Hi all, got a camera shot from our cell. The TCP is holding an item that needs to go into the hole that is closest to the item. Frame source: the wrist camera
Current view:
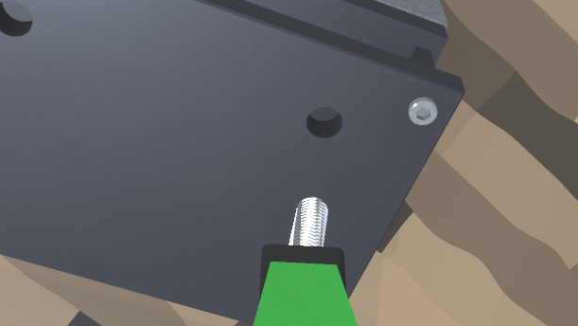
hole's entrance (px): (324, 122)
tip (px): (312, 209)
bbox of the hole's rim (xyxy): [306, 106, 342, 138]
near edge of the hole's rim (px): (323, 106)
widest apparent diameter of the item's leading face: 31 px
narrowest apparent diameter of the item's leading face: 27 px
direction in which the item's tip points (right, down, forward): [0.10, -0.38, 0.92]
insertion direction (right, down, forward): [0.00, -0.55, 0.84]
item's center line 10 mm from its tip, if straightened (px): (313, 251)
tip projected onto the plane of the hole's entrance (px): (310, 142)
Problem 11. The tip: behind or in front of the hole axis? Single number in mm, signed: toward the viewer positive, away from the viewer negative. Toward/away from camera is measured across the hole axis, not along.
-3.9
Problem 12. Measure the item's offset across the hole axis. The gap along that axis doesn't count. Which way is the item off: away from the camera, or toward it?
away
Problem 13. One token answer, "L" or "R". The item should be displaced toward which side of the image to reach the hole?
R
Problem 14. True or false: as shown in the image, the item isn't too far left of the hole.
False
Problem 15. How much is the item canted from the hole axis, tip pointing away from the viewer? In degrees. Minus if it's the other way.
+11
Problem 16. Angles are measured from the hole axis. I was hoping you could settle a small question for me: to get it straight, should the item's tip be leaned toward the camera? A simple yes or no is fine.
Yes
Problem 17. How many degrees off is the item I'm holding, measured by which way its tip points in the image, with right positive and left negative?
5°
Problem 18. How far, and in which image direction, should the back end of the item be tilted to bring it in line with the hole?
5° to the right
